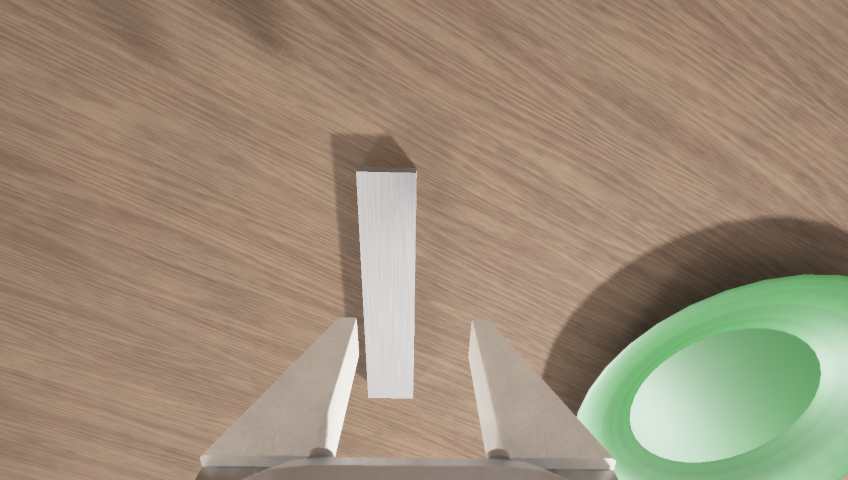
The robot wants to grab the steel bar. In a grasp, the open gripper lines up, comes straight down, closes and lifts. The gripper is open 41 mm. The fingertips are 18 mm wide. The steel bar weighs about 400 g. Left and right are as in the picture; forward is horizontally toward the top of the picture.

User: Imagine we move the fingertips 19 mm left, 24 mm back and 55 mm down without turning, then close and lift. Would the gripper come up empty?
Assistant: Yes.
